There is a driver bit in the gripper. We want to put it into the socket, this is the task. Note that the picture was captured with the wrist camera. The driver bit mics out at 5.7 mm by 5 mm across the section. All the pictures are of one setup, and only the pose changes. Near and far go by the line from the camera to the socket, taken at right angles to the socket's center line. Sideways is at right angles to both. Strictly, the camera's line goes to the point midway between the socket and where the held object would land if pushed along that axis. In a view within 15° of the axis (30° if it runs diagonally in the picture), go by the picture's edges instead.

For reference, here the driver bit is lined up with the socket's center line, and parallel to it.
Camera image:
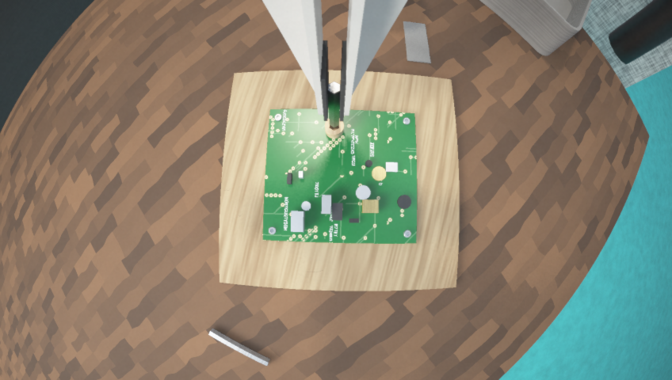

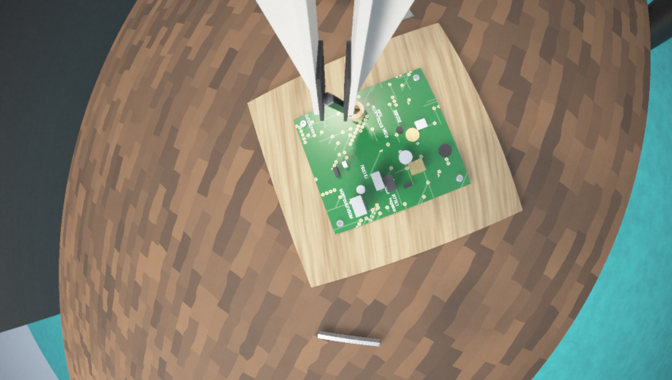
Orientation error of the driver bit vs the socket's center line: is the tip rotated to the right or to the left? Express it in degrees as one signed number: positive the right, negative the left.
7
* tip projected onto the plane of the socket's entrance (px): x=354, y=117
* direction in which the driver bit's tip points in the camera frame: [0.26, -0.15, 0.95]

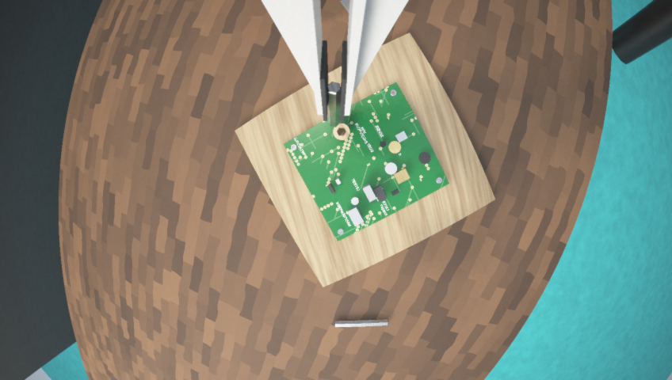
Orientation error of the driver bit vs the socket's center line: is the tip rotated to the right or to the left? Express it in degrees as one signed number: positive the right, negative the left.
-6
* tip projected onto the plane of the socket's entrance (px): x=339, y=126
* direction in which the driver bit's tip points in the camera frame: [0.00, 0.09, 1.00]

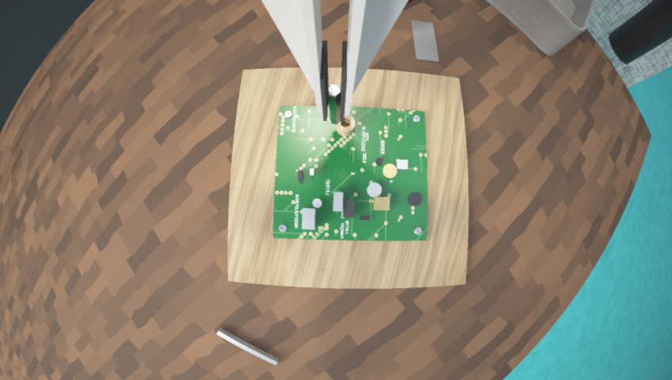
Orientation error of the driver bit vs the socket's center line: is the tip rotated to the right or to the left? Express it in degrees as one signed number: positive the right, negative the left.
1
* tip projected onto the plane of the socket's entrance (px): x=335, y=122
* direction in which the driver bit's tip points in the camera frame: [0.01, 0.03, 1.00]
